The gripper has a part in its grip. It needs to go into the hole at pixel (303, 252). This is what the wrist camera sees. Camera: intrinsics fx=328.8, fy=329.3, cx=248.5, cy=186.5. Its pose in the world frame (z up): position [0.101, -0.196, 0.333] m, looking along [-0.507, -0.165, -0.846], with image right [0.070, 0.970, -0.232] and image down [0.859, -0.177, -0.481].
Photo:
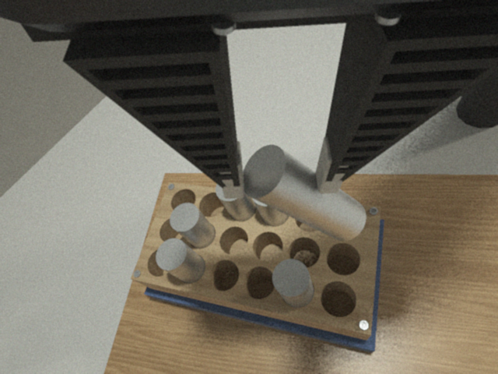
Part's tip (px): (345, 219)
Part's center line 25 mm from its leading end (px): (322, 206)
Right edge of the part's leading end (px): (365, 212)
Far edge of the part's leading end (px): (341, 200)
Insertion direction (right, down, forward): [0.23, 0.48, 0.85]

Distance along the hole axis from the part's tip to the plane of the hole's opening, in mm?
Can't tell exactly at this size: roughly 62 to 92 mm. A closer look would settle it.
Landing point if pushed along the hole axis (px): (343, 261)

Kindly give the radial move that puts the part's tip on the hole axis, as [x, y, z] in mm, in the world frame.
[-11.9, -30.1, 0.0]

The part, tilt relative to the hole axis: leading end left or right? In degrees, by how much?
Right, 29.4 degrees

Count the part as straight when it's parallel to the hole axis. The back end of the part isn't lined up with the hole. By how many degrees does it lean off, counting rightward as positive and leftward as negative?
-29.4°

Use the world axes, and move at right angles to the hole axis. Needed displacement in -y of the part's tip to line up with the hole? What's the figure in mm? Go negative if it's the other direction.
+30

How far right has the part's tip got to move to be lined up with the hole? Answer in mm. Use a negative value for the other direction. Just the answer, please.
-31

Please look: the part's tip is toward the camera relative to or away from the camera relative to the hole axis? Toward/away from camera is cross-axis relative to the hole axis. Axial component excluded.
Toward

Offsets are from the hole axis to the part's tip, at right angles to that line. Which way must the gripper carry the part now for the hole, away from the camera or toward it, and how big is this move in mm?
Away from the camera, 10 mm.

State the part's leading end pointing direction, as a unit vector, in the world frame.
[0.02, 0.49, -0.87]
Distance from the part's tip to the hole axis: 32 mm
